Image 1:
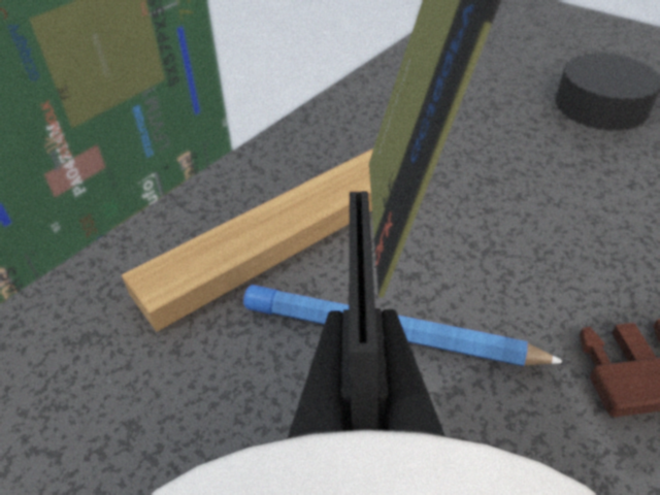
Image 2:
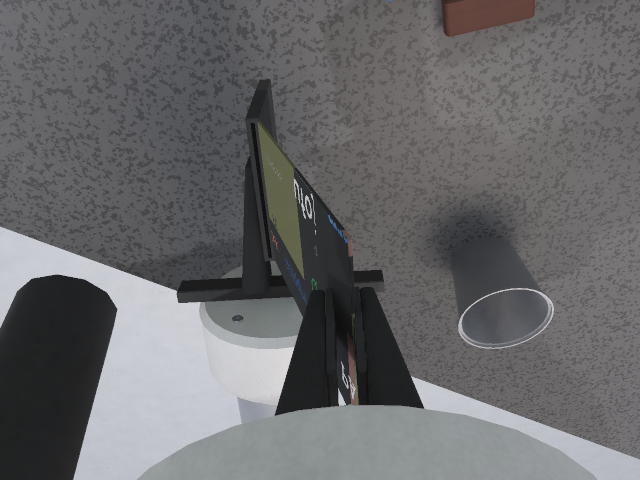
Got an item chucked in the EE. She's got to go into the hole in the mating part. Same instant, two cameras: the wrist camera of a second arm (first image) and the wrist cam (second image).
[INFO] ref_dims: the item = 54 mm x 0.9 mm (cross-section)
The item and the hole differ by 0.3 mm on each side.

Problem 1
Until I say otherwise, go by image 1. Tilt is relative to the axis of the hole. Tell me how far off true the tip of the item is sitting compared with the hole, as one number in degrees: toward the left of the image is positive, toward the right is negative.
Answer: 18°
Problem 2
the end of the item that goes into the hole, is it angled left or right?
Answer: left
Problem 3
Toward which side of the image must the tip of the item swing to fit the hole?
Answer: Right
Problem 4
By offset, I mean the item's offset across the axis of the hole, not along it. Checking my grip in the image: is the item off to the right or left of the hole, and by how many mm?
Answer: Right, 3.0 mm
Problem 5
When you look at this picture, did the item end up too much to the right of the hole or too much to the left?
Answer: right
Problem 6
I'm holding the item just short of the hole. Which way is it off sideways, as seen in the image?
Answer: Right.
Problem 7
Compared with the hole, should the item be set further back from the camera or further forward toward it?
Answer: Further forward
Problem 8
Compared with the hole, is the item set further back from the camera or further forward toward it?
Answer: Further back
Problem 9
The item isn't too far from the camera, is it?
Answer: Yes, it is.
